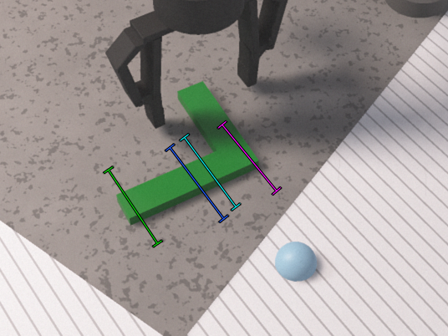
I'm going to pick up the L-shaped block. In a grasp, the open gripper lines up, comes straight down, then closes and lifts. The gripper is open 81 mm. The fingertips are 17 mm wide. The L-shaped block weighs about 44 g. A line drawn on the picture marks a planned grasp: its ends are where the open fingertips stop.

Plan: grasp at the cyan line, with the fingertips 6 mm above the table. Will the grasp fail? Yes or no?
No
